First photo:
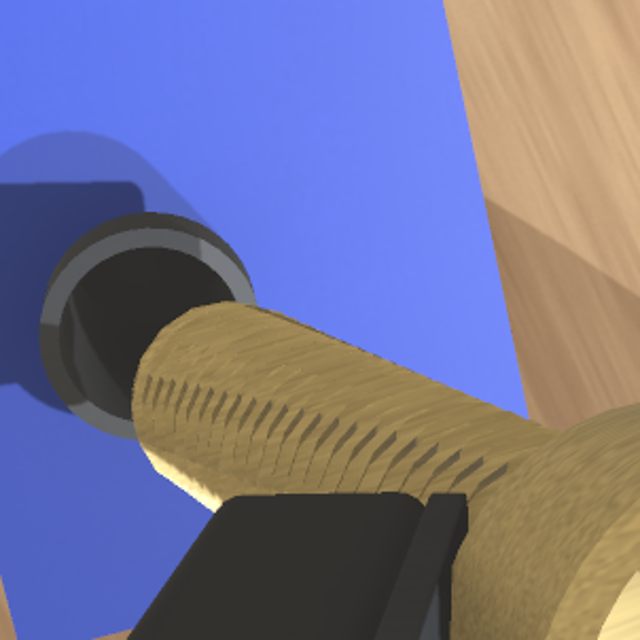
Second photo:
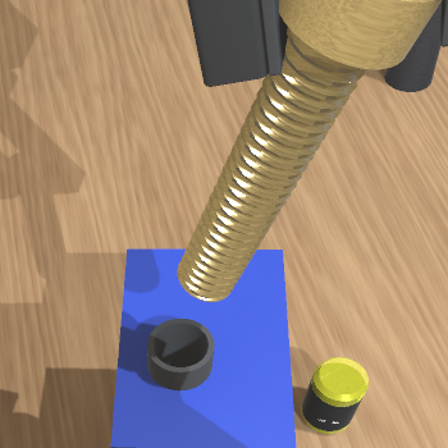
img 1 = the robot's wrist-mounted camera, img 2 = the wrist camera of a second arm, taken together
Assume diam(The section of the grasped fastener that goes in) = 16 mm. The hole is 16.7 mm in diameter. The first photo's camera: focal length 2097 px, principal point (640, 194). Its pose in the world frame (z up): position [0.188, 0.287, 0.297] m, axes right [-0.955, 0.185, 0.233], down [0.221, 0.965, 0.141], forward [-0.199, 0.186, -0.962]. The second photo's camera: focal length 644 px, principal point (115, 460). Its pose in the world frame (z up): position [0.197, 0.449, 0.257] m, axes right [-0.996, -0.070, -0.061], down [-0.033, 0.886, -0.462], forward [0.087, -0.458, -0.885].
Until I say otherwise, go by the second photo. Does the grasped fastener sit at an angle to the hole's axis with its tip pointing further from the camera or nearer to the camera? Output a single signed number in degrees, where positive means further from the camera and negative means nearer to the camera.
1

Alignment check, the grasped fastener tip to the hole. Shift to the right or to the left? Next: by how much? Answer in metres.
0.005 m left

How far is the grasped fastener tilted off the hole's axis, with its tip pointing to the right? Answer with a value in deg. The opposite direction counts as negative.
-17

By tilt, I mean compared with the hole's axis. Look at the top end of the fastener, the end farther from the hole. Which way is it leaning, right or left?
Right

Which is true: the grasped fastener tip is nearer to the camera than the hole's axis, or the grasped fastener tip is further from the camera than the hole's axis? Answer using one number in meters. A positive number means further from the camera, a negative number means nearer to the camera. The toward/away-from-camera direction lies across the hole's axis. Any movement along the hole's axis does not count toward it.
0.000
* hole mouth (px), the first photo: (151, 335)
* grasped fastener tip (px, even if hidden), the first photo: (223, 395)
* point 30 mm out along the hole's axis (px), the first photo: (155, 413)
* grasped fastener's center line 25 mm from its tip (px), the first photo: (341, 461)
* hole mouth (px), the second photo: (180, 344)
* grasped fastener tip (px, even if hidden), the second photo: (204, 278)
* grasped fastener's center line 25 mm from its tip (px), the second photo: (242, 207)
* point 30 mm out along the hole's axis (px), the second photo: (183, 273)
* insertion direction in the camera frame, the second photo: [0.06, 0.46, 0.88]
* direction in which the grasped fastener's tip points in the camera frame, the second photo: [-0.22, 0.40, 0.89]
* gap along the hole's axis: 0.028 m
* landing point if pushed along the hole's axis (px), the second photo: (198, 345)
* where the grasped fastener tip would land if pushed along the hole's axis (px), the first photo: (210, 325)

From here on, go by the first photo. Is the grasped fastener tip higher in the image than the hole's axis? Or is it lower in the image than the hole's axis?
higher

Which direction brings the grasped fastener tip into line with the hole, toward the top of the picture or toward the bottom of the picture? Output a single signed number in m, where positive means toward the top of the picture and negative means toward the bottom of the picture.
-0.001

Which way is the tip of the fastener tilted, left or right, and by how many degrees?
Left, 17 degrees

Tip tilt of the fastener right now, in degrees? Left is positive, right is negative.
+17°
